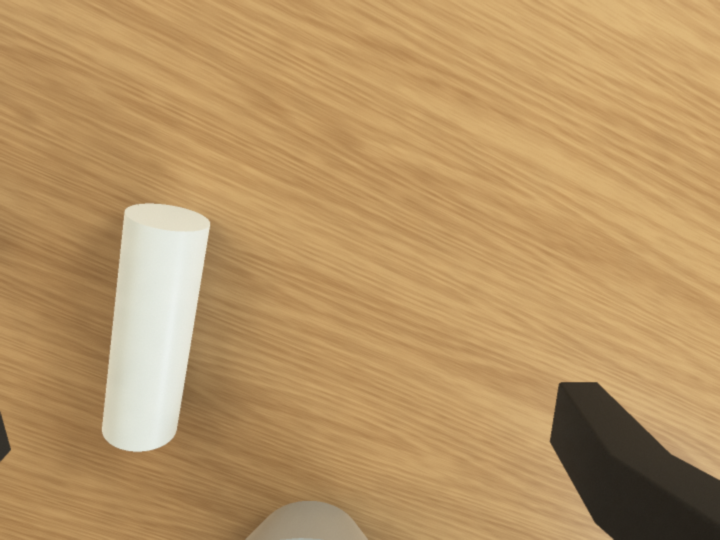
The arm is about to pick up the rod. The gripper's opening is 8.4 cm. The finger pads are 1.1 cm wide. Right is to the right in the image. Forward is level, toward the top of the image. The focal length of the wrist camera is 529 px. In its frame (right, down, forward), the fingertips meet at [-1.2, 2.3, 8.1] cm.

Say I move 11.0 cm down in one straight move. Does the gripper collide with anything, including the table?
No

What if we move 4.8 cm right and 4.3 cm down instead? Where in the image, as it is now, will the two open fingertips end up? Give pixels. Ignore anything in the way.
[327, 300] and [686, 298]

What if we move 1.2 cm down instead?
[45, 377] and [528, 372]

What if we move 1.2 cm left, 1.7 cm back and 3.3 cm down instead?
[56, 391] and [436, 387]
